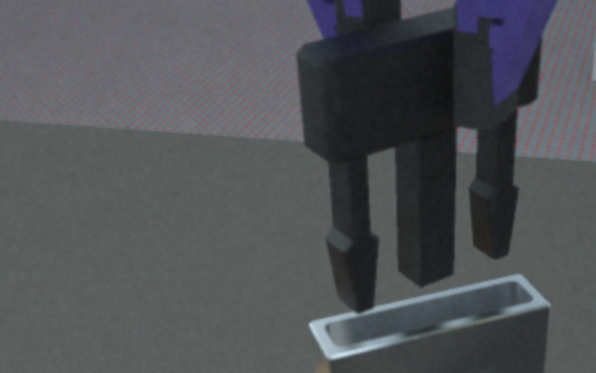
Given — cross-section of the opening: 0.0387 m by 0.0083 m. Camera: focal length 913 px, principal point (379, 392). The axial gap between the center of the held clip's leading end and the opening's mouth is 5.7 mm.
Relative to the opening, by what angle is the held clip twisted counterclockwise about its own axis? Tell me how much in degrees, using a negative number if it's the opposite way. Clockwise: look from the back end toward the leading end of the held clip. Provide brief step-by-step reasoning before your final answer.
Across its leading end, its midline runs from (346, 305) to (498, 246)
Matched to the opening, that would run from (337, 294) to (510, 256)
So it's rolled about 14° counterclockwise
Answer: 14
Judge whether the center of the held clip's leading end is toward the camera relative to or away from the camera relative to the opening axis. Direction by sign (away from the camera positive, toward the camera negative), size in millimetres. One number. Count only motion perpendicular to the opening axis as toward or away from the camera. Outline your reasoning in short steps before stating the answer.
Leading end at (425, 275), opening at (430, 312)
Gap along the axis ≈ 5.7 mm
Pushed straight in, it lands at (426, 301)
Its miss has a component of 10.9 px away from the camera
Scale that way ≈ 2.94 px/mm
Offset = 10.9 / 2.94 = 3.7 mm
Answer: 3.7
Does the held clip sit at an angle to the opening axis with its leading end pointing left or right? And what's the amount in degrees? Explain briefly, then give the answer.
Leading end at (425, 275)
30 mm back along its center line: (425, 114)
If it were straight, that would be at (423, 112)
The difference has a component of 1.8 px right
At about 6.23 px/mm, that's 1.8 / 6.23 = 0.3 mm
Its back end leans asin(0.3 / 30) = 1° that way, so its leading end points left
Answer: 1° left
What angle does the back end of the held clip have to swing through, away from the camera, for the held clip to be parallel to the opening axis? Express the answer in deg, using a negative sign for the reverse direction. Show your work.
Leading end at (425, 275)
30 mm back along its center line: (425, 114)
If it were straight, that would be at (423, 112)
The difference has a component of 1.9 px toward the camera
At about 2.32 px/mm, that's 1.9 / 2.32 = 0.8 mm
Its back end leans asin(0.8 / 30) = 2° that way, so its leading end points away from the camera
Answer: 2
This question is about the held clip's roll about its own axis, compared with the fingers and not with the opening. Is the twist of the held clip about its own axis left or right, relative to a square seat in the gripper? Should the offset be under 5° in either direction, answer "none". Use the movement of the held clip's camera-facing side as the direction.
Left
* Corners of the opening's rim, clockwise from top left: (321, 324), (516, 279), (536, 300), (335, 348)
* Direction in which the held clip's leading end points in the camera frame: [0.03, 0.77, 0.63]
